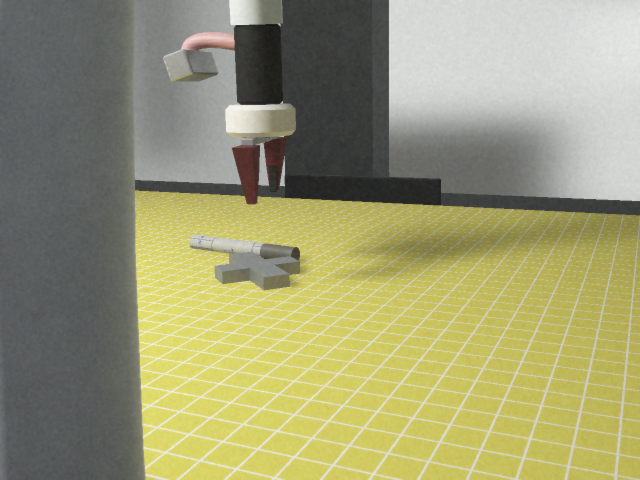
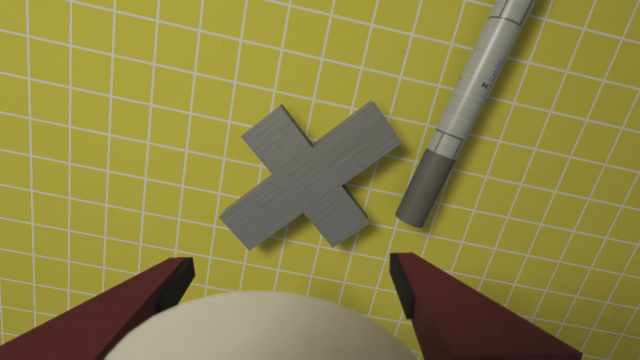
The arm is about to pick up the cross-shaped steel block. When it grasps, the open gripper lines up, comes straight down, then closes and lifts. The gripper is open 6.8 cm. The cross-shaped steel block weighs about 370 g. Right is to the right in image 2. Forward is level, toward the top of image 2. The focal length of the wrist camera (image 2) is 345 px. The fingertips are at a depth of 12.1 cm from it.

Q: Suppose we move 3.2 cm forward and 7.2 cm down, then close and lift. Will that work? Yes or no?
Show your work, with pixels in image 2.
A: Open fingertips: [234, 139] and [364, 137]
Their height above the table: 0.5 cm
Way in: a finger hits the cross-shaped steel block at [367, 132].
Answer: No
